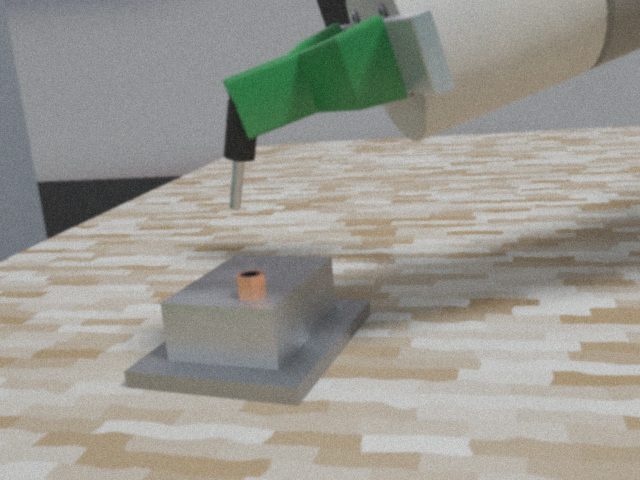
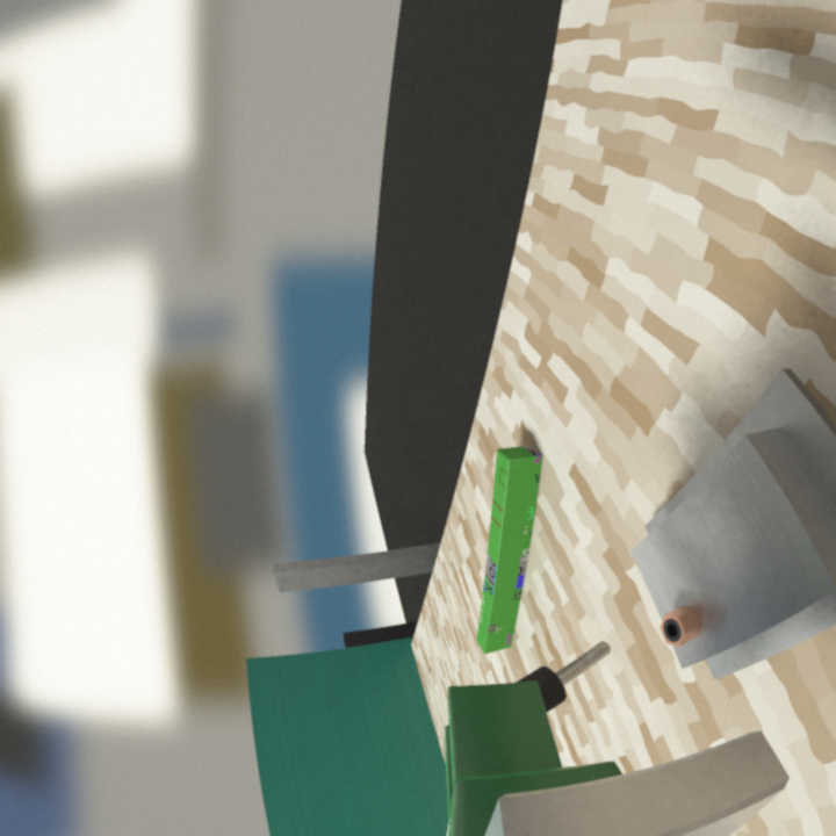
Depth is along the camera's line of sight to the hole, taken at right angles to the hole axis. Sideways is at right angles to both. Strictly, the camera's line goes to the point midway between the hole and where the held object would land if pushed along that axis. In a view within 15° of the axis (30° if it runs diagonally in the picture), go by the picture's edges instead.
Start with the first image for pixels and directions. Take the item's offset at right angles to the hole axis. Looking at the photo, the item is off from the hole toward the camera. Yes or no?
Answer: No

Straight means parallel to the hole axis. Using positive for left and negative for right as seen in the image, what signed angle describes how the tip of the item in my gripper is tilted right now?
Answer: 11°

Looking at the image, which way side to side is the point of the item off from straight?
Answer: Left

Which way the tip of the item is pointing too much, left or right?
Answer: It points too much to the left.

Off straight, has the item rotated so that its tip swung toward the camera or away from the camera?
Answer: Away from the camera

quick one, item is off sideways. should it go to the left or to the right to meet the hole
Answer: to the right

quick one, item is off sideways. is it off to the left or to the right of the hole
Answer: to the left
